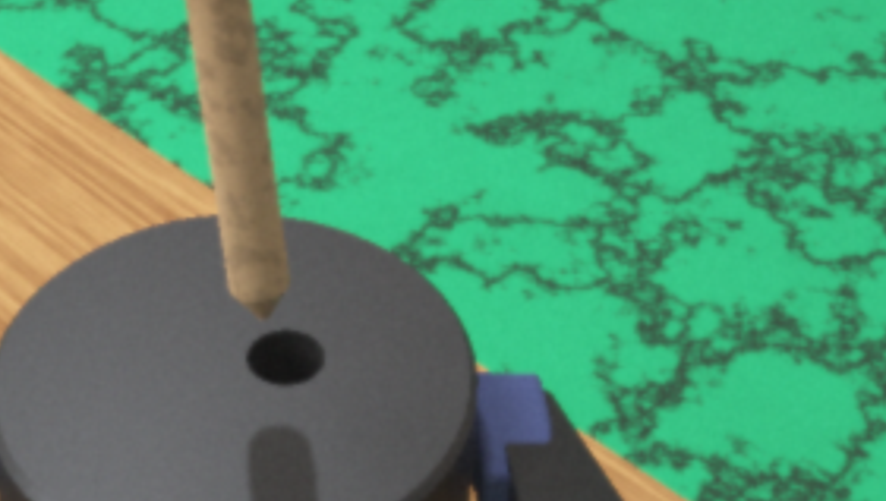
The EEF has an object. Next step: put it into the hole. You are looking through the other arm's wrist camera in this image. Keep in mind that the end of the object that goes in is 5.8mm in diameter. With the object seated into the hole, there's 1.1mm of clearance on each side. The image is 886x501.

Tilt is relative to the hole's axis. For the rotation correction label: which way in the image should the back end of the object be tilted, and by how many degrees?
Right, 7°
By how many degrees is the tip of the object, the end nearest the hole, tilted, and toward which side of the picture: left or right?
7° to the right
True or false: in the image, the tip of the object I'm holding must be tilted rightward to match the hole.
False
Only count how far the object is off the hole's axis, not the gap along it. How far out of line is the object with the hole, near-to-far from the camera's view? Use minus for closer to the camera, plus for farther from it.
-4 mm
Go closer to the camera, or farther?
Farther.
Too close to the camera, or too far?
Too close.
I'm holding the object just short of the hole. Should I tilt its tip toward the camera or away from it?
Away from the camera.
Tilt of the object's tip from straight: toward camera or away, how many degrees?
Toward, 8°
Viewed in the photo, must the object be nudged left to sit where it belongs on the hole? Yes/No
No
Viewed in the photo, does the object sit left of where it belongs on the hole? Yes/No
Yes
